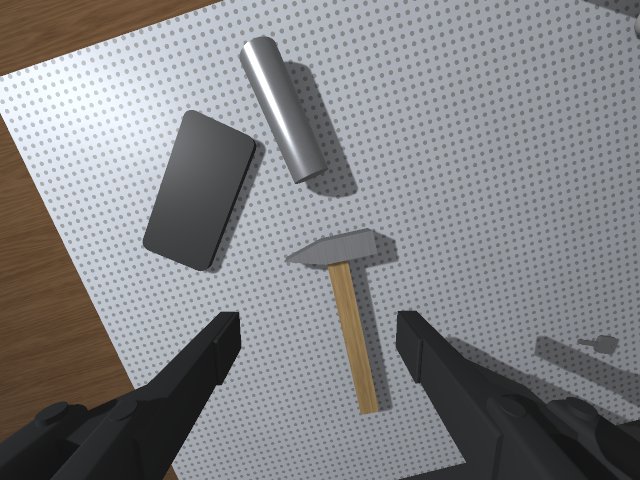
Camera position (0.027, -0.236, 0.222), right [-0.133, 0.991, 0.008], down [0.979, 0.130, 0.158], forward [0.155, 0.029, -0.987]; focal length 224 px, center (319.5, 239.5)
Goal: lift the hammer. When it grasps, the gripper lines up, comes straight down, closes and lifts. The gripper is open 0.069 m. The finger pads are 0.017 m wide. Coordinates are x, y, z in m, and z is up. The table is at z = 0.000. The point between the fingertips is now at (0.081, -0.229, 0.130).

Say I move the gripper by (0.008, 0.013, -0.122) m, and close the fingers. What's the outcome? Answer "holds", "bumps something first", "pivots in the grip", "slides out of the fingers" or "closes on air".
holds
